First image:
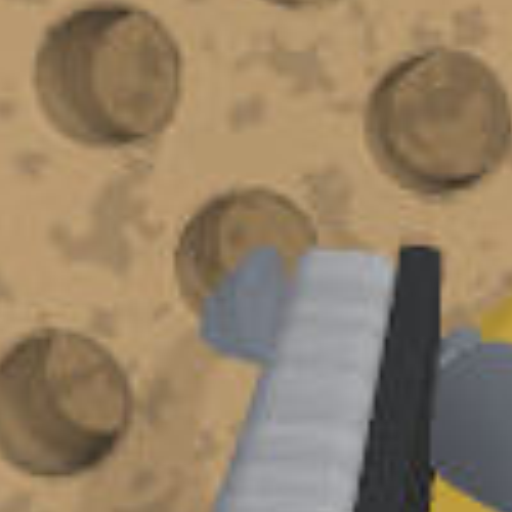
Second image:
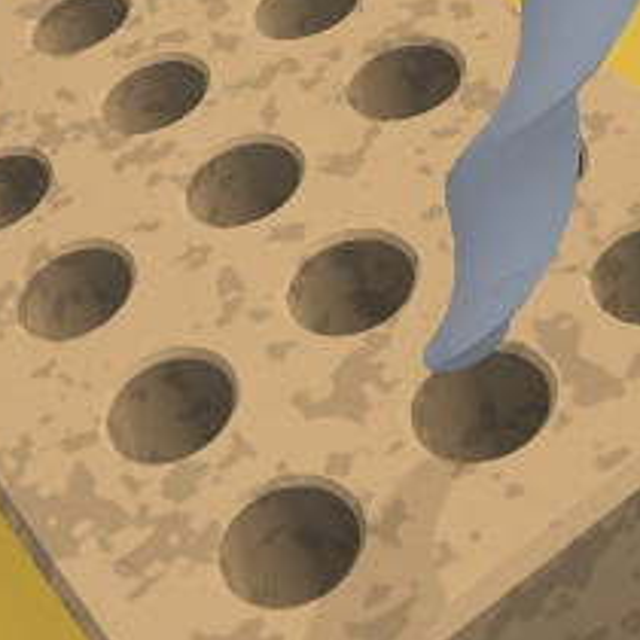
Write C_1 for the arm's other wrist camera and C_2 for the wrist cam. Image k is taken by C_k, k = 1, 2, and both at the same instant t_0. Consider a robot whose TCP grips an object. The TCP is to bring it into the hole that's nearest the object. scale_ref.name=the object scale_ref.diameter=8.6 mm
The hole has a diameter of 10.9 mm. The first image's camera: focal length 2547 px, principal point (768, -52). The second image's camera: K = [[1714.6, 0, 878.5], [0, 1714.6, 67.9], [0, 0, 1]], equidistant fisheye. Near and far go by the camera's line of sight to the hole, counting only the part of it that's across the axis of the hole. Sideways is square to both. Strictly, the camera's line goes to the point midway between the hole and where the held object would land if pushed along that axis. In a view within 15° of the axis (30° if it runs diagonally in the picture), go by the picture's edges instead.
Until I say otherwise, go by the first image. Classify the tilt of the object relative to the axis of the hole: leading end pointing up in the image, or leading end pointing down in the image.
up
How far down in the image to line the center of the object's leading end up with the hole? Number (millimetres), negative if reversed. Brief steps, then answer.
Leading end at (241, 296), hole at (243, 265)
Gap along the axis ≈ 8.5 mm
Pushed straight in, it lands at (257, 285)
Its miss has a component of 19.8 px down in the image
Scale that way ≈ 12.94 px/mm
Offset = 19.8 / 12.94 = 1.5 mm
=> -1.5
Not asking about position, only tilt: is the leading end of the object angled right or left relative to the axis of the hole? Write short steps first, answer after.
Leading end at (241, 296)
50 mm back along its center line: (472, 408)
If it were straight, that would be at (110, 391)
The difference has a component of 353.3 px right
At about 18.14 px/mm, that's 353.3 / 18.14 = 19.5 mm
Its tail end leans asin(19.5 / 50) = 23° that way, so its leading end points left
=> left
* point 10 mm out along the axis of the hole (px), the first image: (224, 278)
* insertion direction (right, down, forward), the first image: [-0.06, 0.03, 1.00]
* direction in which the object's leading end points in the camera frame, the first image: [-0.45, 0.00, 0.89]
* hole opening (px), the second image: (478, 400)
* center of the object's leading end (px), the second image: (467, 339)
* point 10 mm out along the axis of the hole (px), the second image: (448, 311)
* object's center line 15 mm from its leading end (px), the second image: (509, 192)
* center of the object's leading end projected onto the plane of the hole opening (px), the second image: (492, 413)
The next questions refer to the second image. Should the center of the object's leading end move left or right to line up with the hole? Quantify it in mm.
0.7 mm left
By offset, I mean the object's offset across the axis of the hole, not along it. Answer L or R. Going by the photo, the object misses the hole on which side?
R
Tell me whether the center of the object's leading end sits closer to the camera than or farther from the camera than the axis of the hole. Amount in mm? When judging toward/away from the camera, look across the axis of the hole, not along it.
1.7 mm closer
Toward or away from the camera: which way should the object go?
Away from the camera
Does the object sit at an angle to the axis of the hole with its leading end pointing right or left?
left
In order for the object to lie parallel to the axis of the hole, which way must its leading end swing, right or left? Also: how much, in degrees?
22 degrees right
